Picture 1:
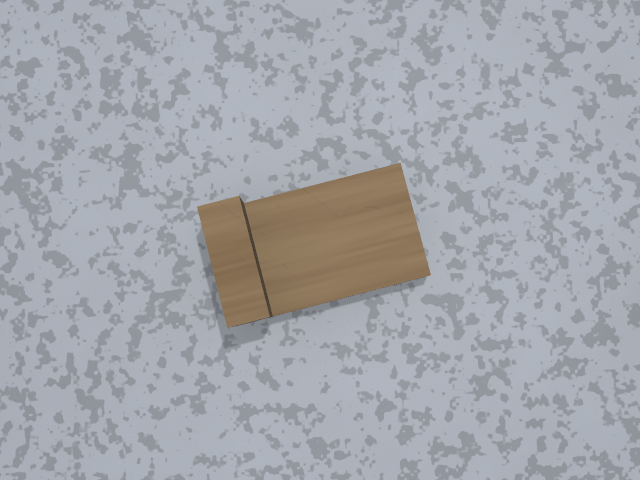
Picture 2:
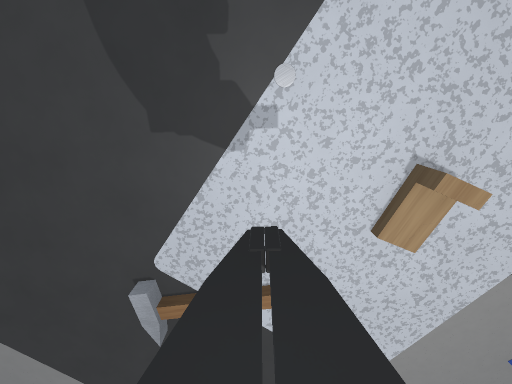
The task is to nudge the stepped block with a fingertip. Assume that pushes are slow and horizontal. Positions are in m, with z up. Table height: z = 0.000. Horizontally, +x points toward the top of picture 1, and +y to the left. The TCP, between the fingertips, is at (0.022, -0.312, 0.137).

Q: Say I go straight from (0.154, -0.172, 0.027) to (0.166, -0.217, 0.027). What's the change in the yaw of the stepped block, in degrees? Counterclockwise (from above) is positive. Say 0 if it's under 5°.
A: 27
